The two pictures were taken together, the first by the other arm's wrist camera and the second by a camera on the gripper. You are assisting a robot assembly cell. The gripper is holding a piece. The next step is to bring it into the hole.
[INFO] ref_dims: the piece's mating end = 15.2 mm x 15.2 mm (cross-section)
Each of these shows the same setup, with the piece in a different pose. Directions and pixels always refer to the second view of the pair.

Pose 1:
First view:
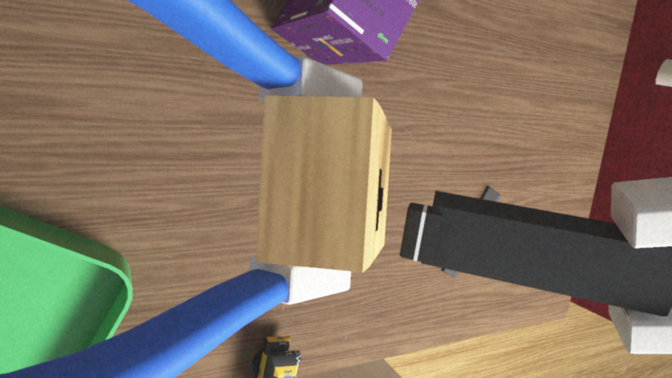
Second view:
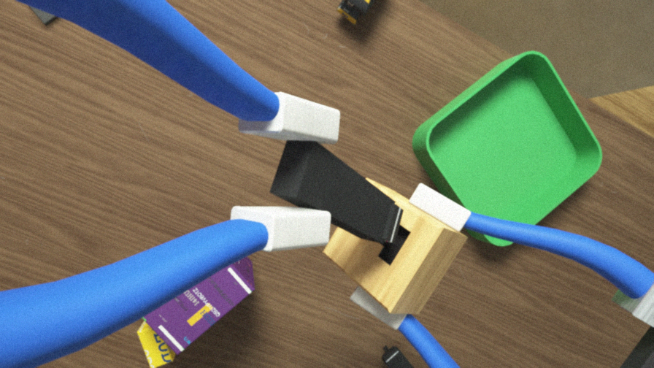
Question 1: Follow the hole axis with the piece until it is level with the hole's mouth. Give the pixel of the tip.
(393, 227)
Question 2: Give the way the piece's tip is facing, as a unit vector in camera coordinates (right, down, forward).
[0.52, 0.31, 0.79]

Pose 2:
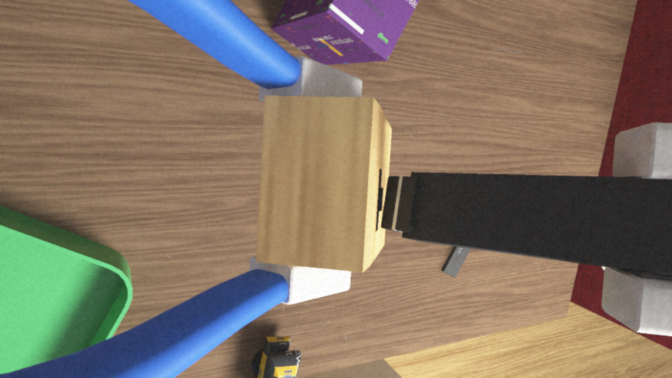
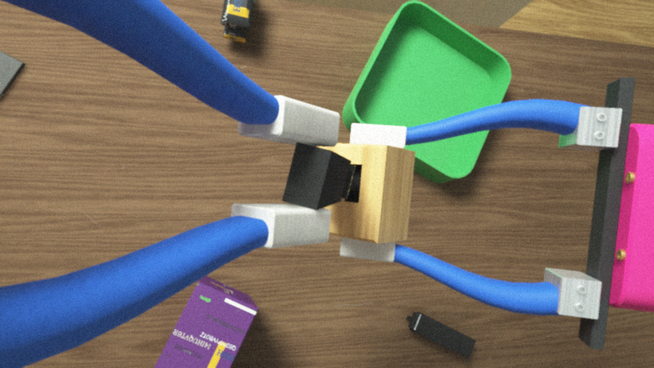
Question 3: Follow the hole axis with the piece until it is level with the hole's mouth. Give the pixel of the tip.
(342, 178)
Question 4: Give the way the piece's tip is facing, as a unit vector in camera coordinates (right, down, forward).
[0.16, -0.03, 0.99]

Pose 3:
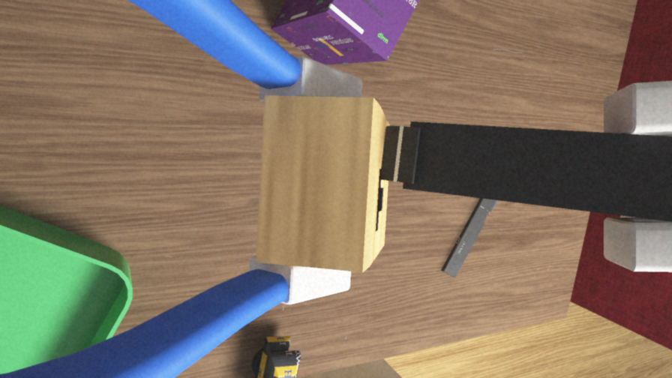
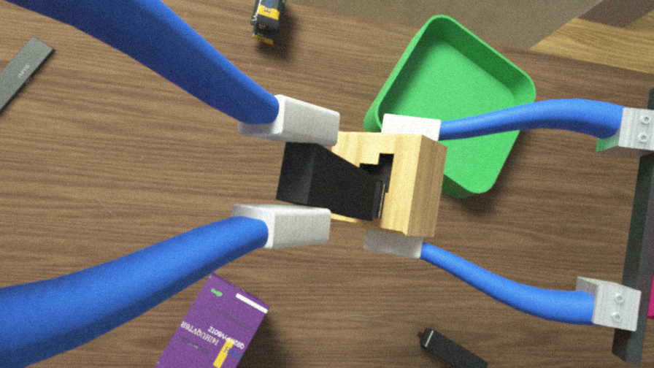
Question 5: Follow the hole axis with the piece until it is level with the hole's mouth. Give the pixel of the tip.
(371, 200)
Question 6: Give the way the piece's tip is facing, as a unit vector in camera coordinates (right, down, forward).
[0.41, 0.14, 0.90]

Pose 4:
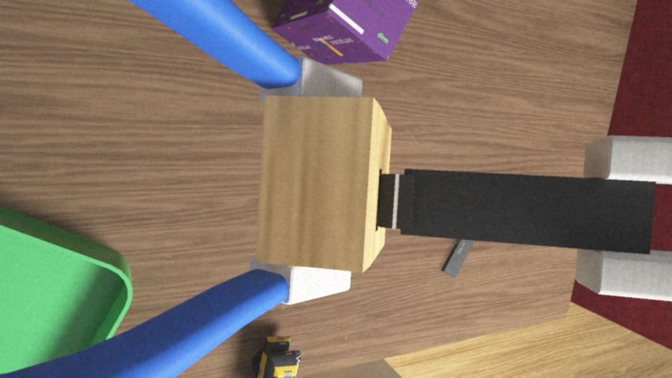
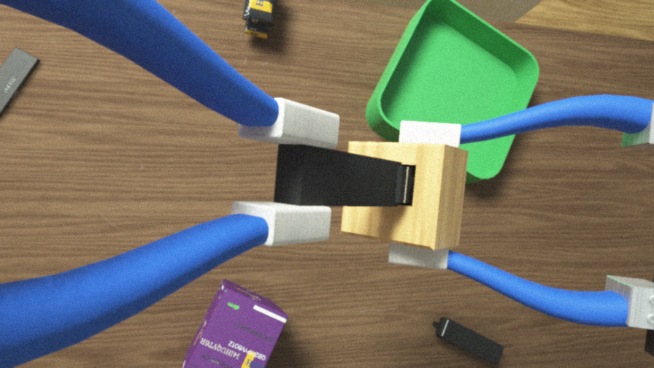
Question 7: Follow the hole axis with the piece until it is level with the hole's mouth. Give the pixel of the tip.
(395, 184)
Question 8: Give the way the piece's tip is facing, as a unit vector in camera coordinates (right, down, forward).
[0.61, 0.02, 0.80]

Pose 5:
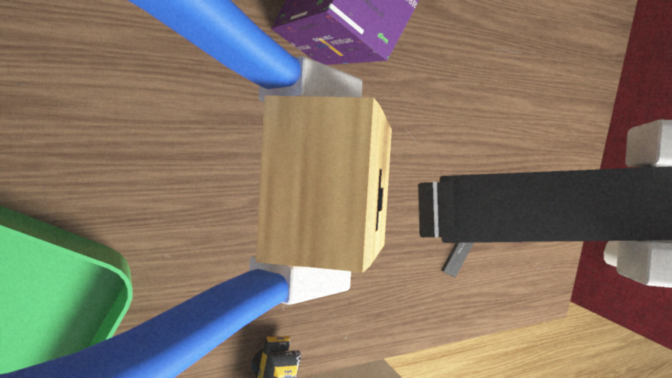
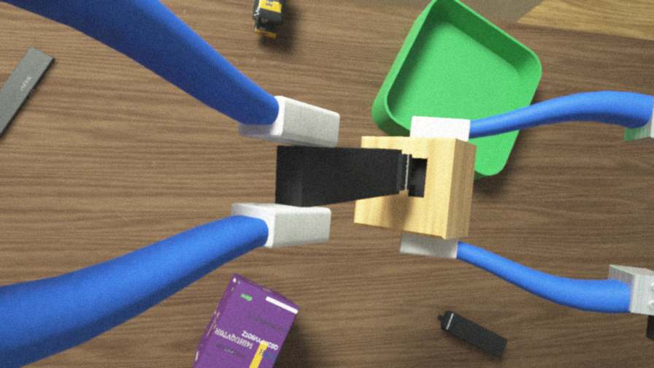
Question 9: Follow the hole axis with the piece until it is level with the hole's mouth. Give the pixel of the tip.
(407, 172)
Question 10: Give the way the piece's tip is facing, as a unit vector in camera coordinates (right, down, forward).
[0.61, -0.07, 0.79]
